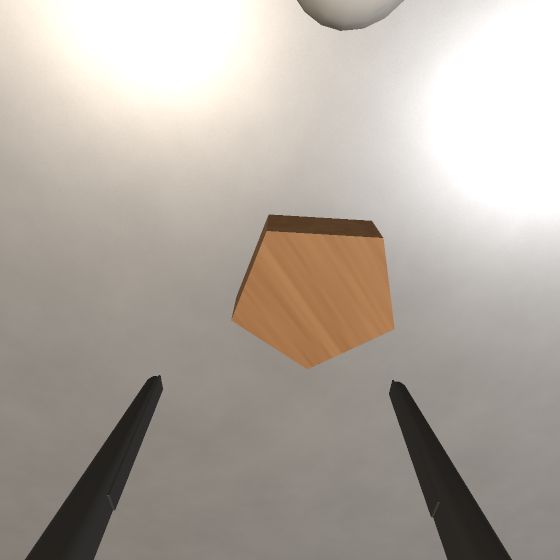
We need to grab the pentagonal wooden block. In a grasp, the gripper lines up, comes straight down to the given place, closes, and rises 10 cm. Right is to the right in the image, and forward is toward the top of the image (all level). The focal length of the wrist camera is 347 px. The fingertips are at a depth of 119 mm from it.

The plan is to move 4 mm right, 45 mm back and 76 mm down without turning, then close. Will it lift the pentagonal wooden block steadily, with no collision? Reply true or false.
false

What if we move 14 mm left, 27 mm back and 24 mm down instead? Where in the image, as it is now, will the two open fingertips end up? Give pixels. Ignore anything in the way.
(156, 387) and (333, 390)

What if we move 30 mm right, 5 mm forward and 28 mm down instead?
(255, 322) and (448, 326)

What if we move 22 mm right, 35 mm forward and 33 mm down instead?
(233, 249) and (440, 254)

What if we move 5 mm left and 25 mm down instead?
(168, 336) and (361, 340)
